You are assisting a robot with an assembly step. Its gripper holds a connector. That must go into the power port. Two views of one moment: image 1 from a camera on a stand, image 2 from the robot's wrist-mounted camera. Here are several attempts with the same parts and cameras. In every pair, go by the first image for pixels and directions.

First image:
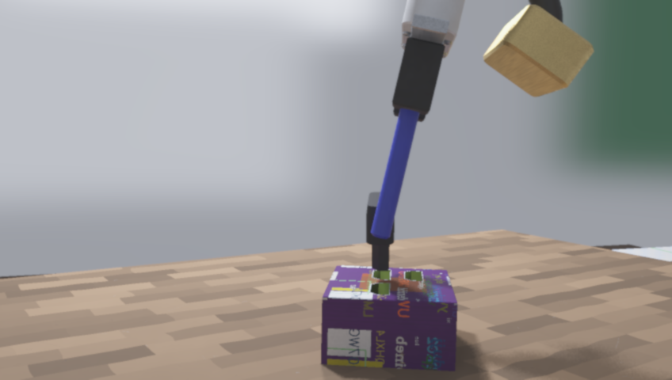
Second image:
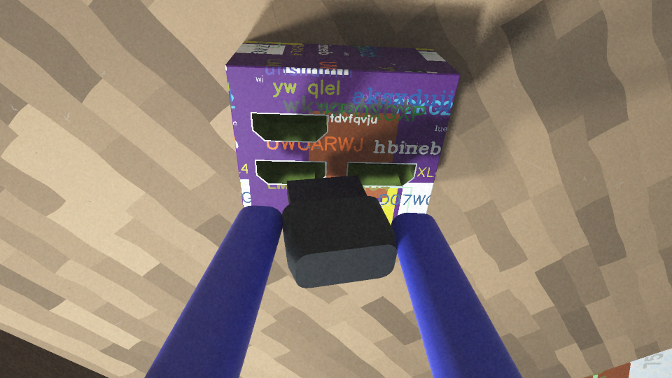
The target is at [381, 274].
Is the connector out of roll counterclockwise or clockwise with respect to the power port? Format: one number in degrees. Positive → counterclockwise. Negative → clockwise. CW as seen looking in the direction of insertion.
0
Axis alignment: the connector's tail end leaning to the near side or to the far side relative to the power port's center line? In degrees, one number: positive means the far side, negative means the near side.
-10
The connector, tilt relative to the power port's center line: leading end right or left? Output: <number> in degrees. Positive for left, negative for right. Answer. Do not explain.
-2
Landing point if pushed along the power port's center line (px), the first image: [380, 278]

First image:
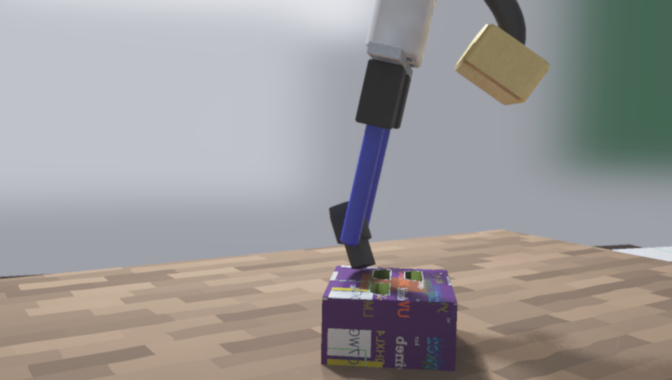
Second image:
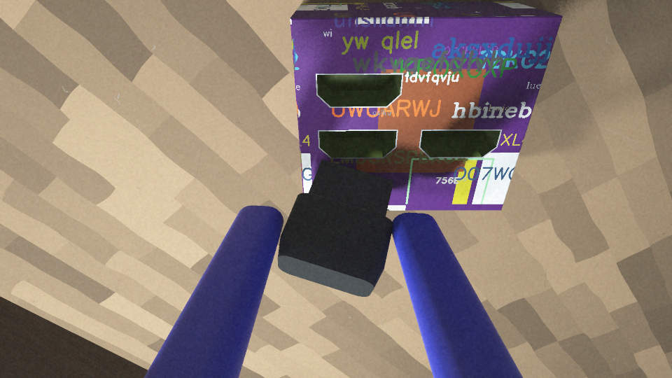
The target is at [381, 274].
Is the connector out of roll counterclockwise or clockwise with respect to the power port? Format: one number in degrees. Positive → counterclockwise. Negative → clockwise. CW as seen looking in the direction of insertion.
-10
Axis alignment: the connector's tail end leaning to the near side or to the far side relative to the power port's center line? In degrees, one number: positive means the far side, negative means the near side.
17
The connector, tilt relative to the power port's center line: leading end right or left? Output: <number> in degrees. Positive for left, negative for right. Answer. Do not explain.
-19
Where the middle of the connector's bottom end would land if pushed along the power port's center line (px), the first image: [363, 273]

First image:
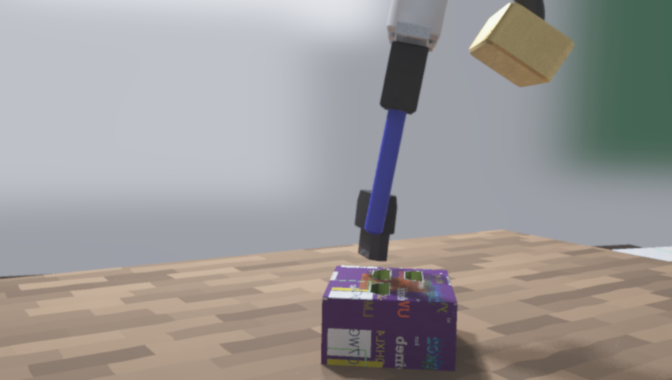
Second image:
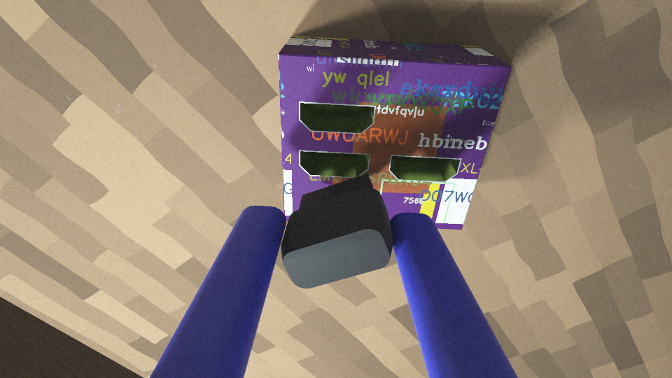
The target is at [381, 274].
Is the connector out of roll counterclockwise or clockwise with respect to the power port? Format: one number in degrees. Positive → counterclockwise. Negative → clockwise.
24
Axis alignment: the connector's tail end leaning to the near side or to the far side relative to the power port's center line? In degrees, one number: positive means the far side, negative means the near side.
1
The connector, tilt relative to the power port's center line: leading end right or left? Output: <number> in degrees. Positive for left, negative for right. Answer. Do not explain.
5
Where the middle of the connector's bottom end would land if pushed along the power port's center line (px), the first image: [370, 274]

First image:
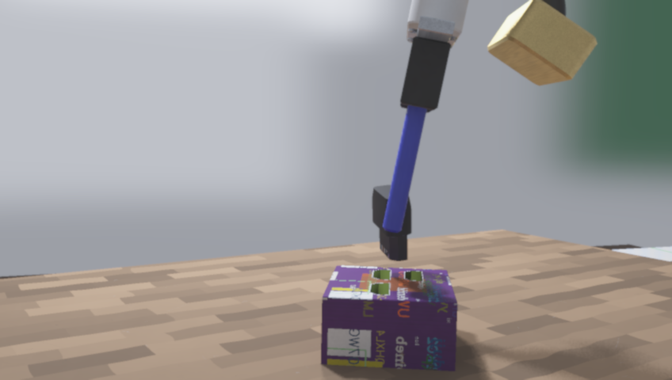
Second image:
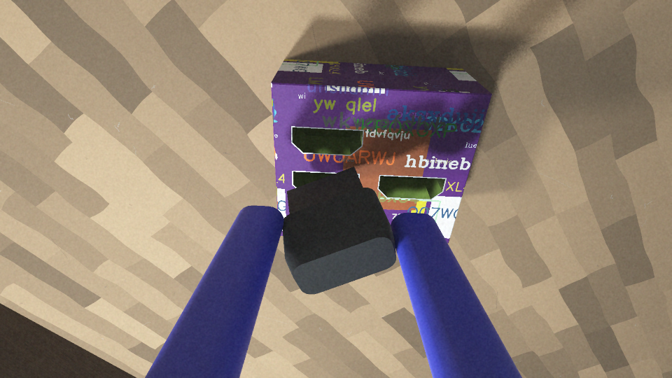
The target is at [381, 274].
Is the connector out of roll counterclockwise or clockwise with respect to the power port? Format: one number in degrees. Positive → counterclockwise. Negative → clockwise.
20
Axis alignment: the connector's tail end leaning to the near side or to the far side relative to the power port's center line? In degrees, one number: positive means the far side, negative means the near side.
-11
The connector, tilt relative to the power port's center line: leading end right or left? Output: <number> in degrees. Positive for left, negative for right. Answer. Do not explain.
-3
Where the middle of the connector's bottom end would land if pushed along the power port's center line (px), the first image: [391, 274]

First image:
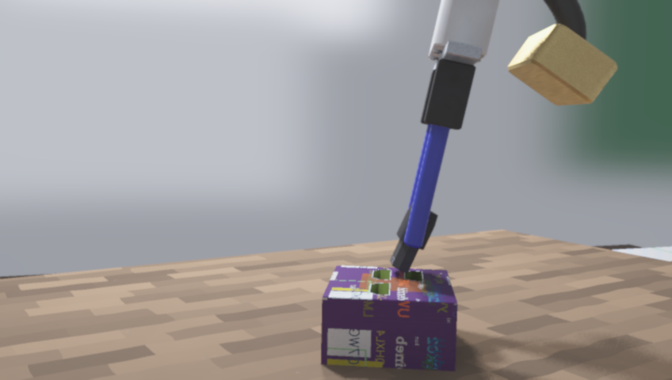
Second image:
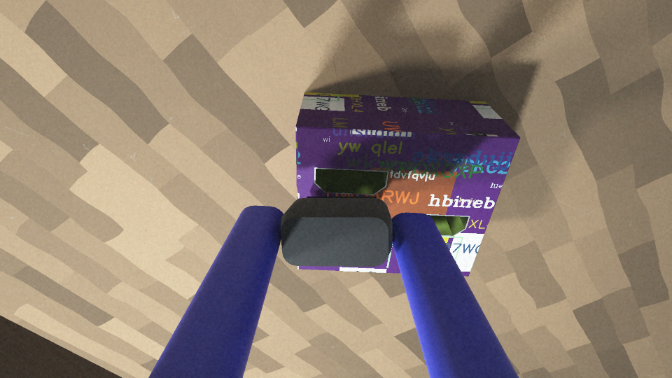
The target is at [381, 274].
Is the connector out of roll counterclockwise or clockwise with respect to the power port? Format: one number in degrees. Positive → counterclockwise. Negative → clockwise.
5
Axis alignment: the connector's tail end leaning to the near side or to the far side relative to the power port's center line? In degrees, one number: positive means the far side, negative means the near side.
4
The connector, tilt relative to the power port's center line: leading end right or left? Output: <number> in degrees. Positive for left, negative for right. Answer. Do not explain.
23
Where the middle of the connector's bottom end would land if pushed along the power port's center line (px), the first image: [397, 273]
